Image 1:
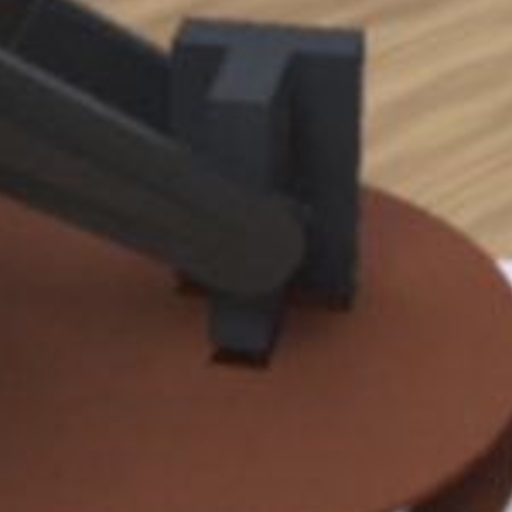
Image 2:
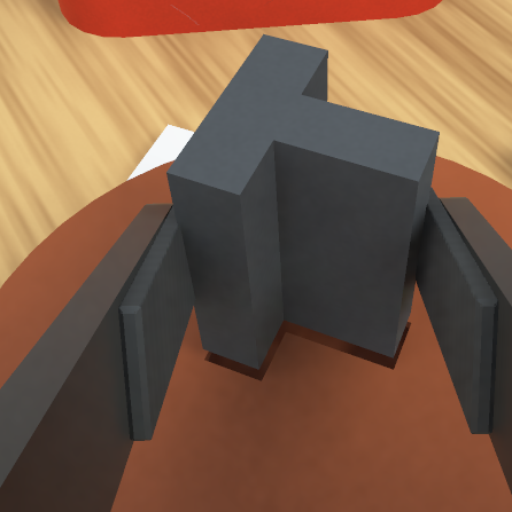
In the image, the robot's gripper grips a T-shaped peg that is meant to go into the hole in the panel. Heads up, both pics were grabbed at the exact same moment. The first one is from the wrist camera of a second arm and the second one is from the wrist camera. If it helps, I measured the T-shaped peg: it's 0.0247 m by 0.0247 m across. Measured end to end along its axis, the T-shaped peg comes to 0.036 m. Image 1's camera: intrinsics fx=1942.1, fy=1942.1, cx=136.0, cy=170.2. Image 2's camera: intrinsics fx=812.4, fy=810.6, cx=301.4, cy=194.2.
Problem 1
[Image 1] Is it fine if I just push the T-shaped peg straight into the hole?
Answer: Yes. It's lined up and straight, so slide it straight in.
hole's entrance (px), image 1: (255, 317)
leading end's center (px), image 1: (255, 299)
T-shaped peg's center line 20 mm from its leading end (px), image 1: (255, 171)
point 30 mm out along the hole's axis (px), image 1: (256, 123)
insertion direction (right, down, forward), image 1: [0.02, 0.88, 0.47]
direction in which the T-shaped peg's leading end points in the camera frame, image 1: [0.02, 0.88, 0.47]
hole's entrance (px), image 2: (320, 317)
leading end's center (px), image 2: (319, 307)
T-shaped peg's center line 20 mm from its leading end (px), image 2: (319, 218)
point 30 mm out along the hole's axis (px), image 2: (321, 180)
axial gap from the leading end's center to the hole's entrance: 2.8 mm
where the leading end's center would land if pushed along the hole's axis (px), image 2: (319, 317)
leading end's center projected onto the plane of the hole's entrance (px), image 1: (255, 317)
